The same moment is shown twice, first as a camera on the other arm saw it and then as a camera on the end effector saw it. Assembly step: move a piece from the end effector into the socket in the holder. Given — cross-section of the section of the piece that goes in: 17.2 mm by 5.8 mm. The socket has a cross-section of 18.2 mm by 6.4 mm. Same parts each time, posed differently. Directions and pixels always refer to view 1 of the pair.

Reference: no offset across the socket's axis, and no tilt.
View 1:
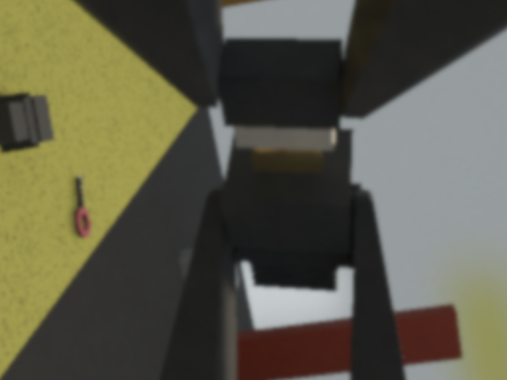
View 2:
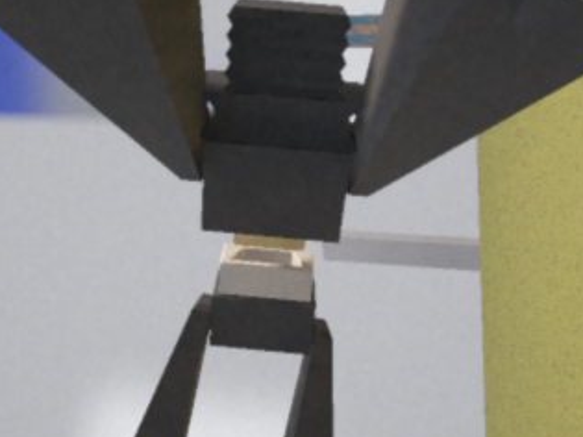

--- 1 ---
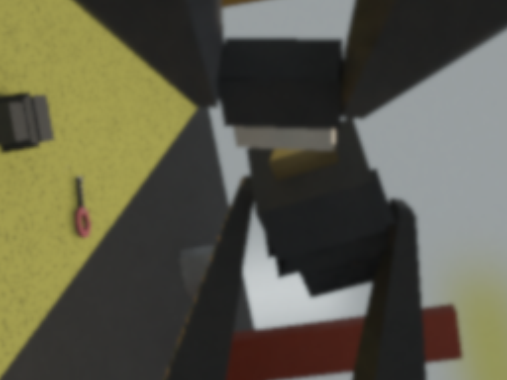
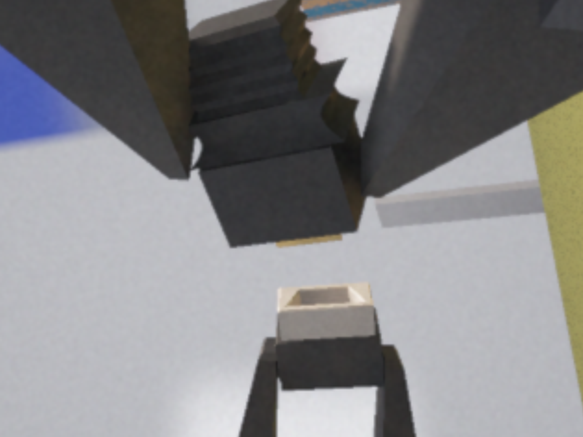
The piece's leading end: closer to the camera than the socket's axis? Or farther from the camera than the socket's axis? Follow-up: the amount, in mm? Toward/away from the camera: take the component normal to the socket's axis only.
7.0 mm farther
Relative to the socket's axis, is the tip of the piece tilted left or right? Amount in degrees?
11.7° left
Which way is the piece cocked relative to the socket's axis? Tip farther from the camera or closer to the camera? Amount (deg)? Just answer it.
4.5° farther
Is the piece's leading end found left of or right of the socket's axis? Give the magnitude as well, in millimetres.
2.9 mm right
